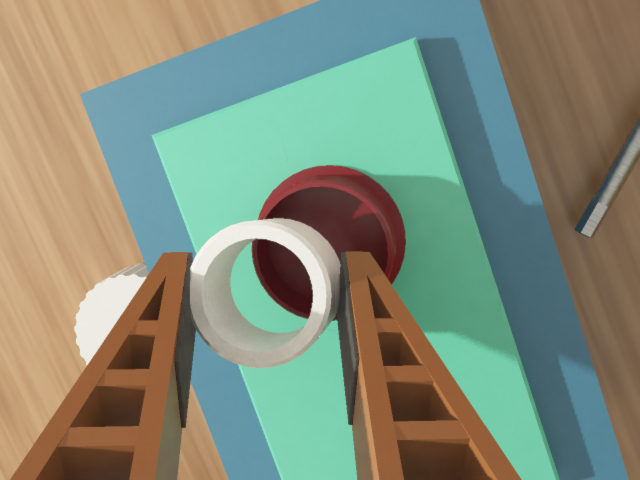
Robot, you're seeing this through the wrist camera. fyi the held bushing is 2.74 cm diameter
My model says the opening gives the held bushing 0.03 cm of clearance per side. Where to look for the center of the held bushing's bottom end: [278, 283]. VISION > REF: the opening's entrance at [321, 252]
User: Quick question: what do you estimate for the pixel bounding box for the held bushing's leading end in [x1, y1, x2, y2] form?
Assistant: [215, 218, 343, 347]

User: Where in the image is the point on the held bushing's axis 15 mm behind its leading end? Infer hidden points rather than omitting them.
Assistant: [263, 291]

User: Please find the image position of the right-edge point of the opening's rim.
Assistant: [387, 254]

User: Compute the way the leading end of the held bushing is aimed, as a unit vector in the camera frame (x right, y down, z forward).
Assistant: [0.14, -0.05, 0.99]

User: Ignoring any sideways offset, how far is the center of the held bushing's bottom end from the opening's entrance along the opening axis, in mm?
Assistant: Can't tell exactly from nearly end-on: roughly 0 to 14 mm. A side view would help.

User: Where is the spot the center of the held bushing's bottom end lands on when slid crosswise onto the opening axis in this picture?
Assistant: [319, 255]

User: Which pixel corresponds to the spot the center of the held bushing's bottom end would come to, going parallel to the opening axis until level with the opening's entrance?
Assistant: [281, 279]

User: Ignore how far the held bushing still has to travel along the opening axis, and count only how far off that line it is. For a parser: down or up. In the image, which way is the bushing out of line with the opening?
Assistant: down

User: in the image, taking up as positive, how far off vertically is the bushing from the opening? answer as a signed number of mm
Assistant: -6.3 mm

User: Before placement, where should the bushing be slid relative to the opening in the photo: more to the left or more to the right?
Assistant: It should be slid more to the right.

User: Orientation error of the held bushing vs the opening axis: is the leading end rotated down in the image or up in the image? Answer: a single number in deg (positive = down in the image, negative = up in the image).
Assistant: 8
